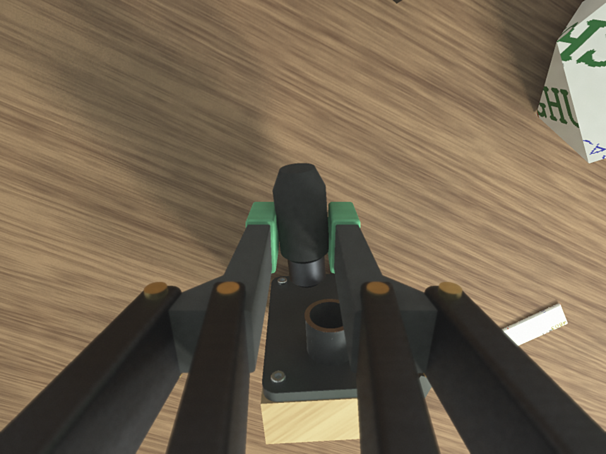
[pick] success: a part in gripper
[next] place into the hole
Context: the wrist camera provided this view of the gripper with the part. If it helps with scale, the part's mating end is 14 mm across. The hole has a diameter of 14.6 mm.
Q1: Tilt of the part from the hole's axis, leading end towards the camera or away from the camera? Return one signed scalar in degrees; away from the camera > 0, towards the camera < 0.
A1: 1.3
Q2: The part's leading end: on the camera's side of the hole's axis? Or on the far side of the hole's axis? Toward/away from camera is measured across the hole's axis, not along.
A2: far side
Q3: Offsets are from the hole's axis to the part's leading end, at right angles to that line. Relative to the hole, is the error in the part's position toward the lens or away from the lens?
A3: Away from the lens
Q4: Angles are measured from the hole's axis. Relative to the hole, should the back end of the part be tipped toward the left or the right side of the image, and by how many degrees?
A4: Toward the right side, 2.6 degrees
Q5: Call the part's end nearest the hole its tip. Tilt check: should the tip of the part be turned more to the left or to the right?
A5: left
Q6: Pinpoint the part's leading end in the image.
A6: (308, 280)
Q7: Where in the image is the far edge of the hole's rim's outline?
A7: (329, 301)
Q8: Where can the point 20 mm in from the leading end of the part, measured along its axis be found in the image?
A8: (303, 234)
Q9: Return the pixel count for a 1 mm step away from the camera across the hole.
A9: 1.8
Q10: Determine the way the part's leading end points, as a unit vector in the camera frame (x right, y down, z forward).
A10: [0.09, 0.90, 0.43]
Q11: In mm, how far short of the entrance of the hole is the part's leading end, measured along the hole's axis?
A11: 4 mm
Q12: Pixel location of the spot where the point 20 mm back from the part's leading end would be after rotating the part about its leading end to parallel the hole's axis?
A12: (306, 233)
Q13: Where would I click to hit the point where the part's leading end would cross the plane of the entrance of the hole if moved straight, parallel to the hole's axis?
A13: (308, 289)
